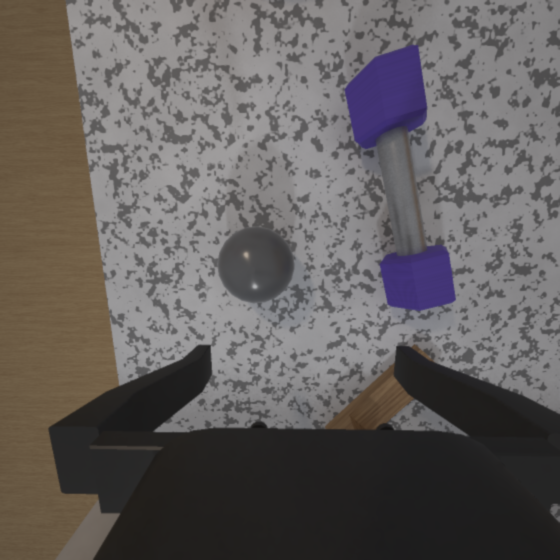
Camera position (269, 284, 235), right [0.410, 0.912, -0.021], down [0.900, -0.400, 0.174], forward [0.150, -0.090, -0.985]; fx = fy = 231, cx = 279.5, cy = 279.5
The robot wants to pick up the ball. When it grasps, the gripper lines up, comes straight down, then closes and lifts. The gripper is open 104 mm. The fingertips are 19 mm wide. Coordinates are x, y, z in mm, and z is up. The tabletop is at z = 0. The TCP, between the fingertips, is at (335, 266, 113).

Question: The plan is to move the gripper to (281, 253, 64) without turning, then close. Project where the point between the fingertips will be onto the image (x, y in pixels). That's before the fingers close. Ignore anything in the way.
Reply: (252, 271)

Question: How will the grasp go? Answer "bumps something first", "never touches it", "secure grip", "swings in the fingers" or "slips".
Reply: slips
